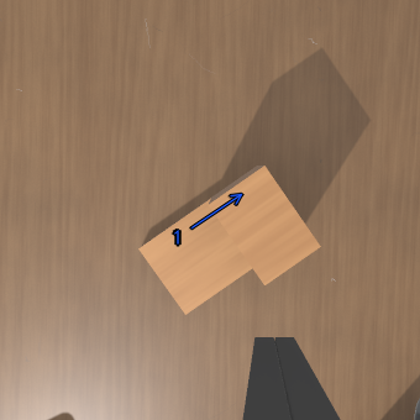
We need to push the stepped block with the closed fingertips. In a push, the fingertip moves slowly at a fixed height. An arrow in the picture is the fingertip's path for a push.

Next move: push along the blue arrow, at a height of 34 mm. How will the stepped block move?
It slides, and turns clockwise by about 25° (seen from above).
